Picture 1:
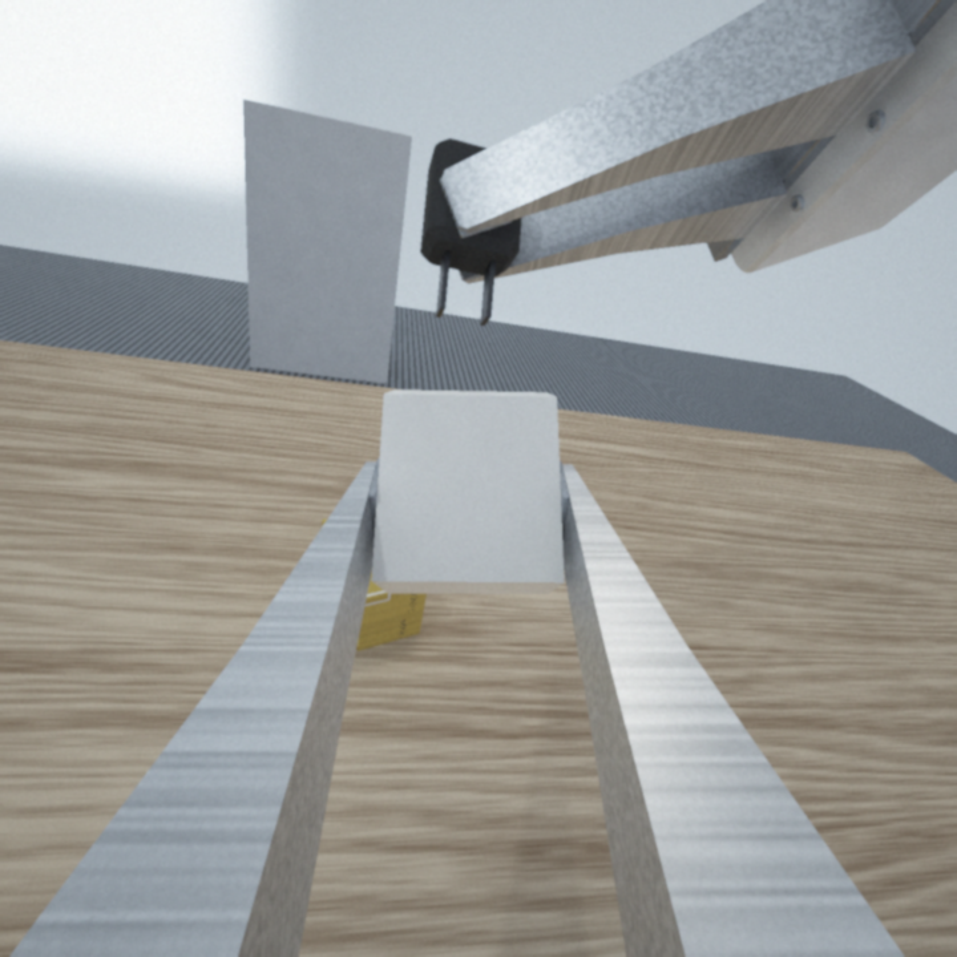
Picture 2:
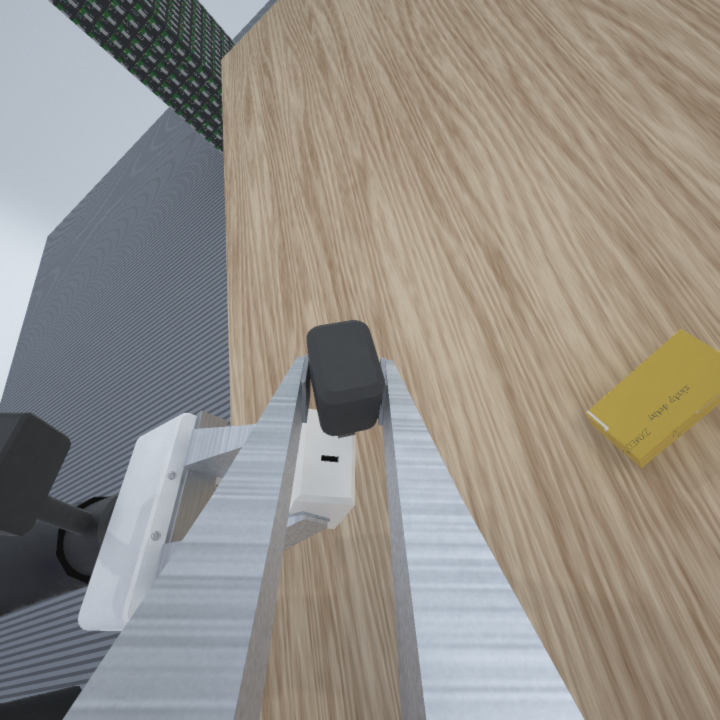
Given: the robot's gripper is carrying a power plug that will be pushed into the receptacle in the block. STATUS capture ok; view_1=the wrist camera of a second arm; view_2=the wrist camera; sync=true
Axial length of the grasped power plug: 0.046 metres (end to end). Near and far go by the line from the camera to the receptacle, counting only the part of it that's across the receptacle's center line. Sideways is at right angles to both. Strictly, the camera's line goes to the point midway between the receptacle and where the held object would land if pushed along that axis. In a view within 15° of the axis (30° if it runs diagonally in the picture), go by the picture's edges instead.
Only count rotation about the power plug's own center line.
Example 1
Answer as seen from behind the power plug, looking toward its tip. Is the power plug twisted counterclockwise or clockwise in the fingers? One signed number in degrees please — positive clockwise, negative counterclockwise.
-14
